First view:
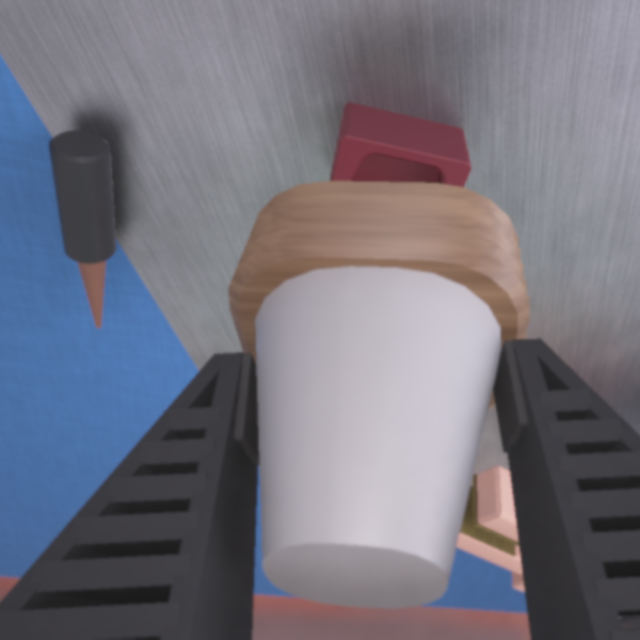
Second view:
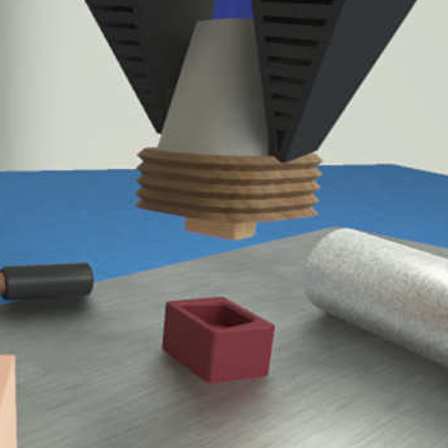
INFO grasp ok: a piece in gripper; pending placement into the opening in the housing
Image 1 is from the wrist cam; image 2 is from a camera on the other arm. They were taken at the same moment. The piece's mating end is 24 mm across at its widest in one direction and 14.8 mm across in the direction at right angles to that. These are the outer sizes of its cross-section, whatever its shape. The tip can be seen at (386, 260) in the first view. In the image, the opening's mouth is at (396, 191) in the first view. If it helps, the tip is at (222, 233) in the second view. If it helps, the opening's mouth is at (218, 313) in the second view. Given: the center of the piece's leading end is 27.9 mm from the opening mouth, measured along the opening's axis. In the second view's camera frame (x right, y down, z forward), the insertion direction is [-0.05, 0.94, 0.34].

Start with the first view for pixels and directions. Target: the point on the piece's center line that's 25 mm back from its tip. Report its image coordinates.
(378, 344)

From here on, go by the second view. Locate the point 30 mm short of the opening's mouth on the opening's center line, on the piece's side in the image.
(228, 229)

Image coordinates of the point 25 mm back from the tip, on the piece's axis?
(227, 159)

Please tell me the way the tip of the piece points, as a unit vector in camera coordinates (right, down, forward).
[-0.02, 0.96, 0.29]

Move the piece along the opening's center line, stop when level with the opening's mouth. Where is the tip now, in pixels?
(213, 311)

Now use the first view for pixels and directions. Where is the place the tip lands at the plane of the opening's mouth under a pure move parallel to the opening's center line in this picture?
(386, 190)

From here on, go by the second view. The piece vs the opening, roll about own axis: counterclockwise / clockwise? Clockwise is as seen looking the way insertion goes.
Counterclockwise

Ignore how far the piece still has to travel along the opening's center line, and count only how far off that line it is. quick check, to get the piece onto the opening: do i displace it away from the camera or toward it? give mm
toward the camera, 1.8 mm

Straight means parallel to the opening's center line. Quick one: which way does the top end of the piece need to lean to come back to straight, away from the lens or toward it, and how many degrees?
Toward the lens, 3°

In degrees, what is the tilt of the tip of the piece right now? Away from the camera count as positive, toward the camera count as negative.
-3°

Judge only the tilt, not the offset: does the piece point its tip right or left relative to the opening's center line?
Right

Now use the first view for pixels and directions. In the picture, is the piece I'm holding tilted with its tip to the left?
No

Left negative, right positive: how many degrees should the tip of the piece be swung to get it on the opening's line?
-4°
